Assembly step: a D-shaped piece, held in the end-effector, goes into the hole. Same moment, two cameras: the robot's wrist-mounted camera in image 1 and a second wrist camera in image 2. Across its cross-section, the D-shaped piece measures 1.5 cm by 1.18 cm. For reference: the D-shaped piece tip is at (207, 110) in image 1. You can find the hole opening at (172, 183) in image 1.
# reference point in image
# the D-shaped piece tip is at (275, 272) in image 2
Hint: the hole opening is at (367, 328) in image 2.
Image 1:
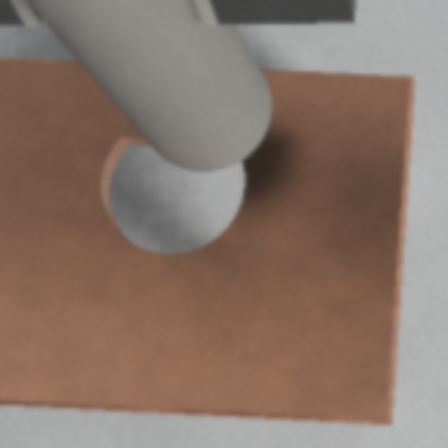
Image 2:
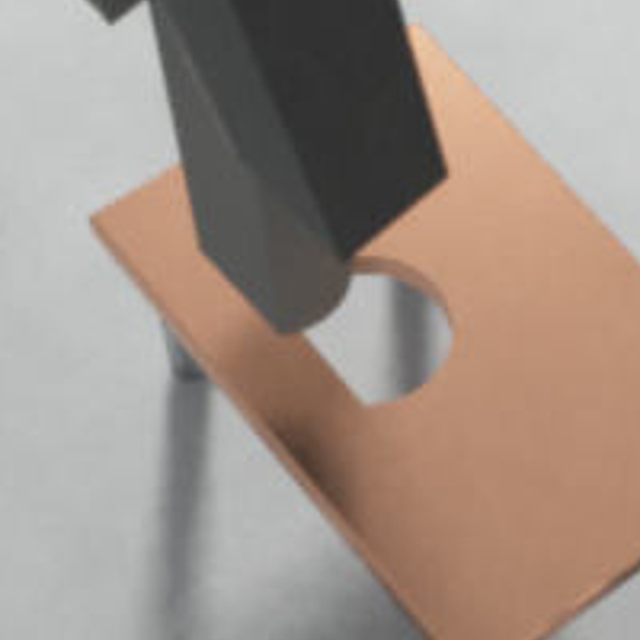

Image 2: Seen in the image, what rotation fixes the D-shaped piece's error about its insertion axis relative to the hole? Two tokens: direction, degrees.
clockwise 3

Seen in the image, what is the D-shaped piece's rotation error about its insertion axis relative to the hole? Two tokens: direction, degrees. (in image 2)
anticlockwise 3
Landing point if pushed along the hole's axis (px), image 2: (281, 323)
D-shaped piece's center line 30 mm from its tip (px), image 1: (148, 25)
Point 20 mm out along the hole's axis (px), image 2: (361, 225)
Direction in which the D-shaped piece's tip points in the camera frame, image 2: [-0.10, 0.46, 0.88]

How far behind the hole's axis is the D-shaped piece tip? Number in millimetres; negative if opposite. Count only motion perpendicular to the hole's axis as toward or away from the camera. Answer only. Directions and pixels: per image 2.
1.4

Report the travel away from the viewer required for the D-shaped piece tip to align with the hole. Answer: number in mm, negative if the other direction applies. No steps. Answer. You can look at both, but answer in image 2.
-1.4
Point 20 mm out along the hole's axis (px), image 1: (134, 141)

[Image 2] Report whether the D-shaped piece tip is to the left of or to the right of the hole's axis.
Left

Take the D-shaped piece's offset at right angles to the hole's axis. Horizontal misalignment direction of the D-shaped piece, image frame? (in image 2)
left
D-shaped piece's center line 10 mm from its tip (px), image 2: (267, 219)
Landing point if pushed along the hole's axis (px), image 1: (224, 133)

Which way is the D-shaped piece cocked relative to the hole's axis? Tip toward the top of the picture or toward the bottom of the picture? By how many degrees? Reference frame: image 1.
Down, 1°

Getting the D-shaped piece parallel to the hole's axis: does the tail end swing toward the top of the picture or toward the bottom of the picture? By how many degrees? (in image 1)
Down, 1°
